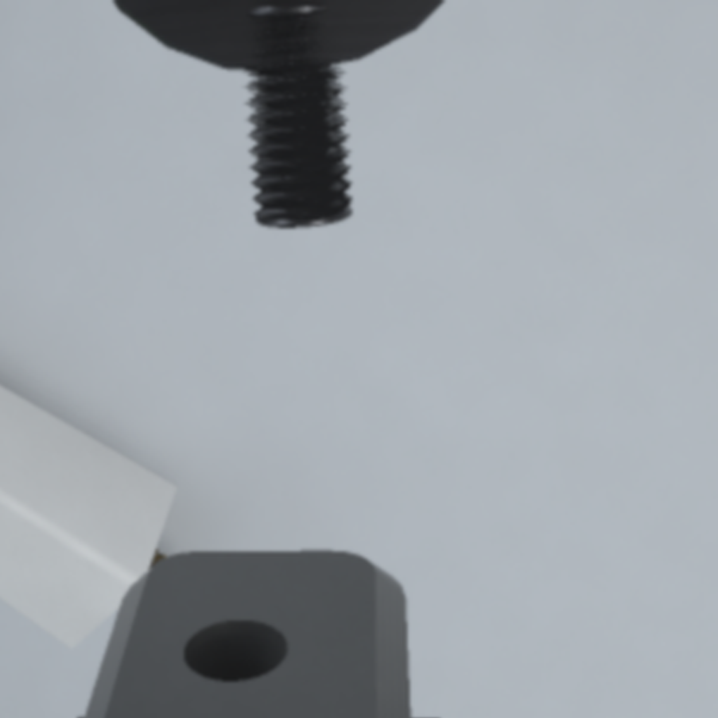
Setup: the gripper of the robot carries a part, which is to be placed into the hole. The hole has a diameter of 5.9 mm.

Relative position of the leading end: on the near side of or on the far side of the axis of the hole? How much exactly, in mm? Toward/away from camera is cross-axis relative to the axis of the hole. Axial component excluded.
4 mm to the far side
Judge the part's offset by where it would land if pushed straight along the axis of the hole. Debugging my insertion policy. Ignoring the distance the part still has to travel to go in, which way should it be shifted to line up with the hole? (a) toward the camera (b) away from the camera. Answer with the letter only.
a
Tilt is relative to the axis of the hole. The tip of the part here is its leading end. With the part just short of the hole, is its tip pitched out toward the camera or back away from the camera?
Out toward the camera
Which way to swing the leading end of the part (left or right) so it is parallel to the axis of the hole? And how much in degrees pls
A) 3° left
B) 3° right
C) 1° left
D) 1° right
A
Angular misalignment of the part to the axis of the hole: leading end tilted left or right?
Right
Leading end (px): x=304, y=218
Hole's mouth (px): x=235, y=649
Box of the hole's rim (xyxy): [183, 619, 287, 681]
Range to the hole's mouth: 6.2 cm
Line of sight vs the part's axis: 79°
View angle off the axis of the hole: 54°
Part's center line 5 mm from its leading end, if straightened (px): x=303, y=119
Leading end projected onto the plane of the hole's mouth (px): x=312, y=608
